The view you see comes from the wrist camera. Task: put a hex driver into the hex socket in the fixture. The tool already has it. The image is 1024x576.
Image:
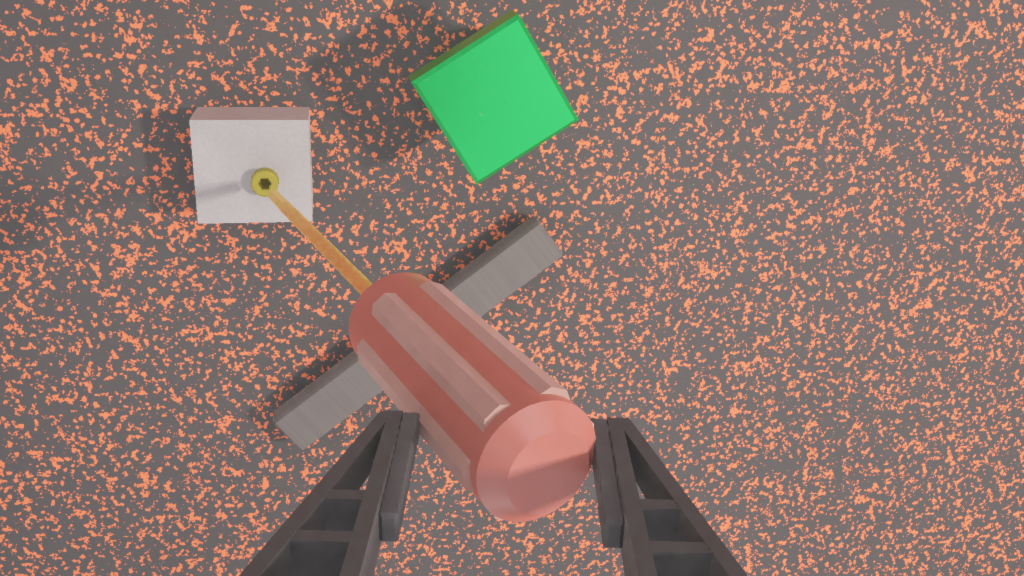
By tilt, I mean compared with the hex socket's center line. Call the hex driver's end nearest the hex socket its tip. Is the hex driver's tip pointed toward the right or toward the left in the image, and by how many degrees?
Toward the left, 18°

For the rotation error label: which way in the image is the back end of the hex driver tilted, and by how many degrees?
Right, 18°

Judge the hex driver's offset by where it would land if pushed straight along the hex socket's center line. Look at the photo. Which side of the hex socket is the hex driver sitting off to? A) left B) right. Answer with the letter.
B

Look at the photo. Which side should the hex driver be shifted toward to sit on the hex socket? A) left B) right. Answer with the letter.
A

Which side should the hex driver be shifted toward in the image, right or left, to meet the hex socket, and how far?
Left, 2.7 mm
